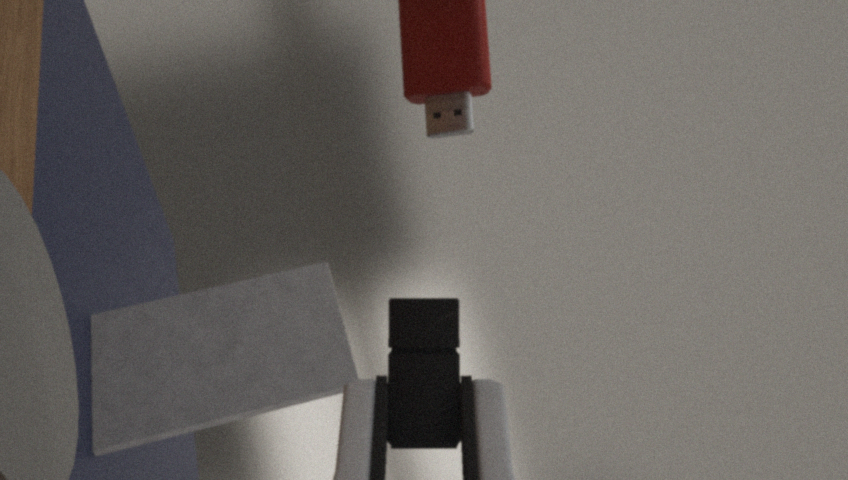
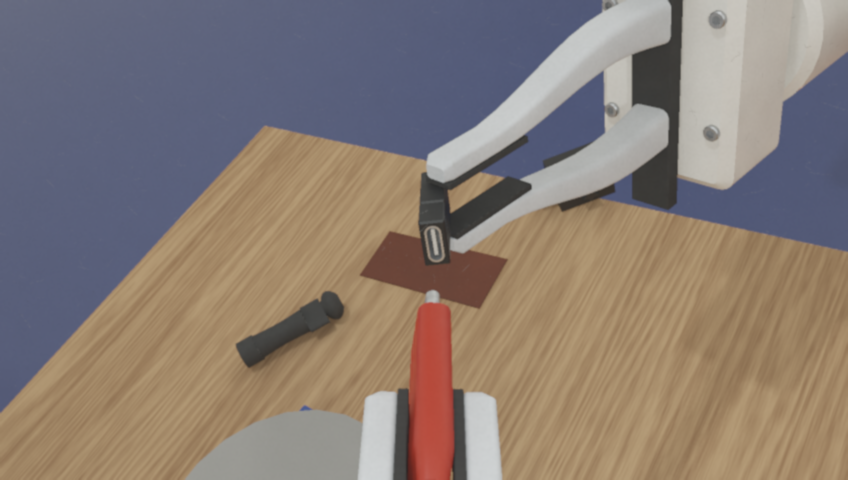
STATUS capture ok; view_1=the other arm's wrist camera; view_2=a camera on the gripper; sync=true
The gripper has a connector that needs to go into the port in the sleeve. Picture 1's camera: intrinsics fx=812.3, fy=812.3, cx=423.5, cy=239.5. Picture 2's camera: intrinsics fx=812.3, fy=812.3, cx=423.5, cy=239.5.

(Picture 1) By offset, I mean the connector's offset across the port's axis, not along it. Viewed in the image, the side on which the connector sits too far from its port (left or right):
Right
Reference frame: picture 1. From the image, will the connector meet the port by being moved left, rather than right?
Yes
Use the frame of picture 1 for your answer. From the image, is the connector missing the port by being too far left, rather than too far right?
No
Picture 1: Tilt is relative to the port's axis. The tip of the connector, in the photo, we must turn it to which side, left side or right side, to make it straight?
left
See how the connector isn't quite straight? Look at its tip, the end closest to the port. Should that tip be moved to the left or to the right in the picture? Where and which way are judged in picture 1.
Left
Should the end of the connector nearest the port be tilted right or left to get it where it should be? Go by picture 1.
left
